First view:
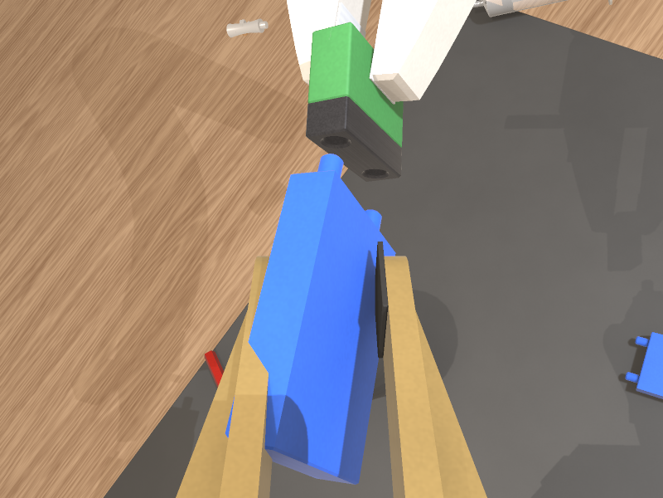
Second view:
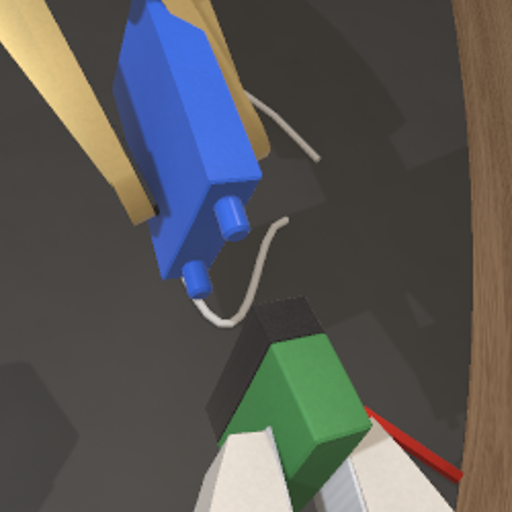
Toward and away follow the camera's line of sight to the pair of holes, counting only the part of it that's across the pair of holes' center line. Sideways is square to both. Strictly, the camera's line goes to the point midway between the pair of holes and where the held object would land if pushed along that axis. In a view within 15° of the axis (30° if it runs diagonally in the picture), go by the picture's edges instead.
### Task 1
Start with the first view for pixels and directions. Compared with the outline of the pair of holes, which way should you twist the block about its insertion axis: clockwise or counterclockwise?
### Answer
Twist it counterclockwise.

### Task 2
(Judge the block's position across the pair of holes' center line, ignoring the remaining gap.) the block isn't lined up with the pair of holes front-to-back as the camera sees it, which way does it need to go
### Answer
back, away from the camera

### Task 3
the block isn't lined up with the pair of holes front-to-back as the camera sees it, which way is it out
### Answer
forward, toward the camera

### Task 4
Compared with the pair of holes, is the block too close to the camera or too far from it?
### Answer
Too close

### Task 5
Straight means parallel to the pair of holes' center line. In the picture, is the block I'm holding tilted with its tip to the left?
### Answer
No

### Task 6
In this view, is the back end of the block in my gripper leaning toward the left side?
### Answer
Yes

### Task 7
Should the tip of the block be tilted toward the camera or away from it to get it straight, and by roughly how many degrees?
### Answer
Toward the camera, 12°

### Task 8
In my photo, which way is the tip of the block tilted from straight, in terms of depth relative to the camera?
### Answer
Away from the camera

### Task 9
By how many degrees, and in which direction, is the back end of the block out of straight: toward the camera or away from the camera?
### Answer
12°, toward the camera

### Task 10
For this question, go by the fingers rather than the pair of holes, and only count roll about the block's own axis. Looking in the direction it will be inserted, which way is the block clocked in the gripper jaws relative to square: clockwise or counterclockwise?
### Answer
Counterclockwise

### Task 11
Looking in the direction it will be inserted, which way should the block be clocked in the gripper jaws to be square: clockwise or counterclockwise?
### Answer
Clockwise

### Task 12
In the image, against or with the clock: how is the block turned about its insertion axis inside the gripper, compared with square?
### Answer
against the clock
